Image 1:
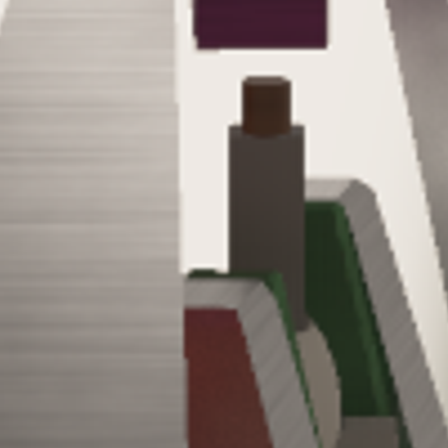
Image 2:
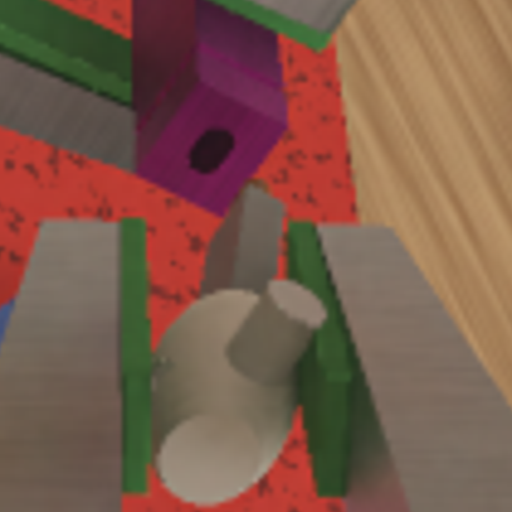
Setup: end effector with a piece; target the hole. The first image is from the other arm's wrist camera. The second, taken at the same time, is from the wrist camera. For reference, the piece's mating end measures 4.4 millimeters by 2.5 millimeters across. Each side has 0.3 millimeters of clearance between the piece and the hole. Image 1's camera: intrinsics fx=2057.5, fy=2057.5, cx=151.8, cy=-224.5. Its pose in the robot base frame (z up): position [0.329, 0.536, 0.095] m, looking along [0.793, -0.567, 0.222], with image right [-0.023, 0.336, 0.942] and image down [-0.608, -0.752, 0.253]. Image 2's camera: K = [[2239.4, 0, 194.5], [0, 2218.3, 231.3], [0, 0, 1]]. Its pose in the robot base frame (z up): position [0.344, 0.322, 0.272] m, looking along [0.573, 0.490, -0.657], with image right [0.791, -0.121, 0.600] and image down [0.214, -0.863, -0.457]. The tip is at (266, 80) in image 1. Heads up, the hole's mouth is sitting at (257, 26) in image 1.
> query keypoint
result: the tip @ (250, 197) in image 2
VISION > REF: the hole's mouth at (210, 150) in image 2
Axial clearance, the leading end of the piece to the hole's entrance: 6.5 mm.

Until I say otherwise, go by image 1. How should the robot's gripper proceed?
Tilt the piece's back end 8 degrees further from the camera, pivoting on its tip. Twist it 2 degrees clockwise, as seen from its back end. Move the piece 0.8 mm to the left and 3.2 mm nearer to the camera. Then slide it straight in.

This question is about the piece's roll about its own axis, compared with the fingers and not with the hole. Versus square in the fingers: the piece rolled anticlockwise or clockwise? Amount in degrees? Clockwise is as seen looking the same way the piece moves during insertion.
Clockwise, 27 degrees
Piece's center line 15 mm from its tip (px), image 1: (266, 242)
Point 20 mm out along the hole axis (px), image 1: (254, 234)
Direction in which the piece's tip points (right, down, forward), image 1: [-0.01, -0.99, -0.16]
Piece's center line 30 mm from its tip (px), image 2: (221, 386)
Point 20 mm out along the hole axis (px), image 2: (218, 280)
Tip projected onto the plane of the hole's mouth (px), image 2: (246, 157)
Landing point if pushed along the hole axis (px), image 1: (267, 11)

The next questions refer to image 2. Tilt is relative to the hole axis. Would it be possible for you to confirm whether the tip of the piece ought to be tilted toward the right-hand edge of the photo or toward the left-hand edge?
It ought to be tilted toward the left-hand edge.

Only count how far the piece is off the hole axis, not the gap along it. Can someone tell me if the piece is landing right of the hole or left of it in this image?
It's landing right of it.

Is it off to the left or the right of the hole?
right
